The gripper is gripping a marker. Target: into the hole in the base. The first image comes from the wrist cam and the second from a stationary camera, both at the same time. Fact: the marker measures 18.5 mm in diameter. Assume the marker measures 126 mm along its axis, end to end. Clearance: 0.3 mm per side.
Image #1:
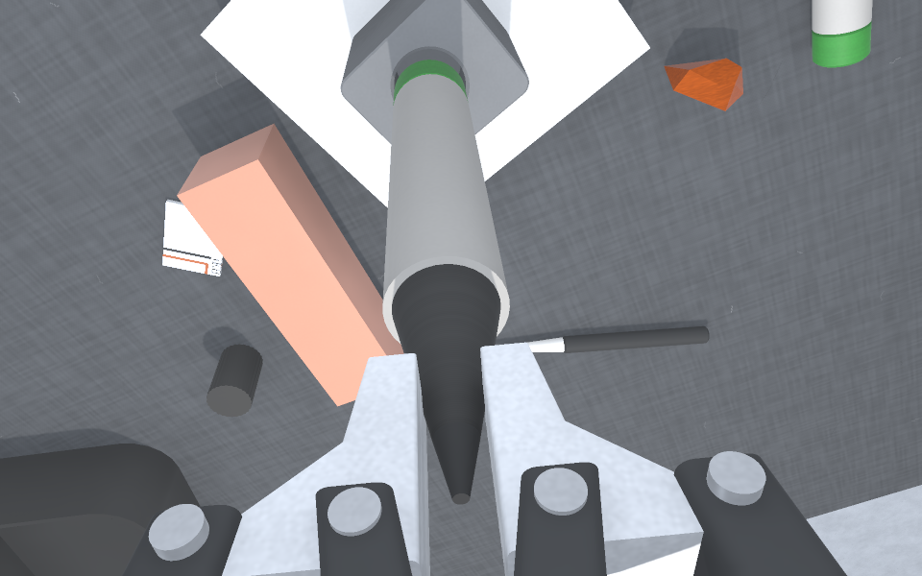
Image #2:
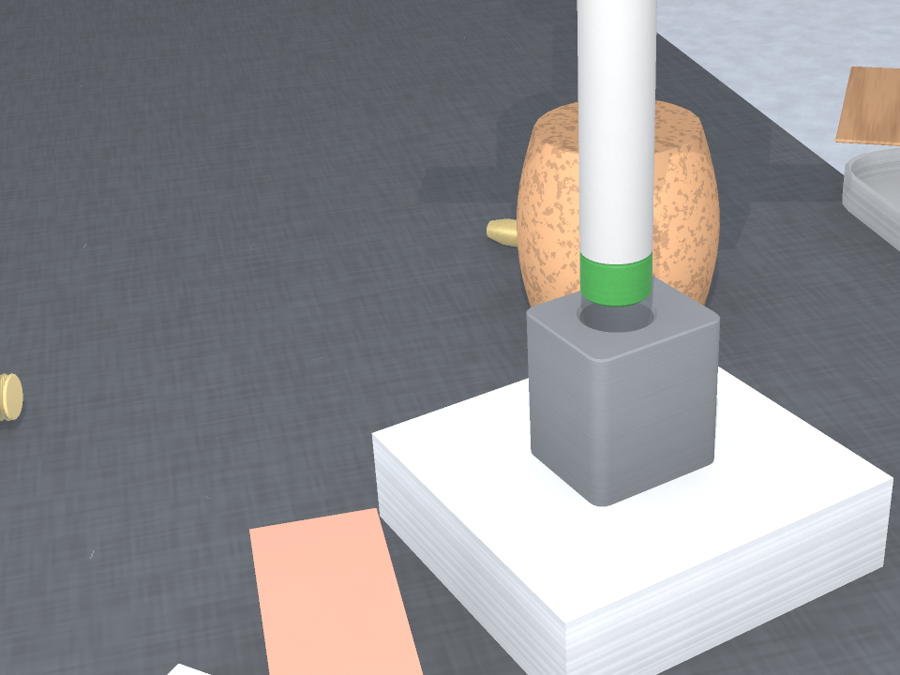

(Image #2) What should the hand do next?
It's lined up and straight, so slide it straight in.
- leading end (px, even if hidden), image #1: (429, 94)
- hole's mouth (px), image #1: (430, 87)
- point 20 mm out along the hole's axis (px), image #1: (432, 114)
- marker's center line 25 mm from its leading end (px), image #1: (432, 131)
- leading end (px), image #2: (615, 292)
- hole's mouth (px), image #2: (616, 313)
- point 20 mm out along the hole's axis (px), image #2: (616, 243)
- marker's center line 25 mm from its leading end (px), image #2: (616, 203)
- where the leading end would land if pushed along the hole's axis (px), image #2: (615, 313)
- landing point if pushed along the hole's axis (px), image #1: (429, 87)
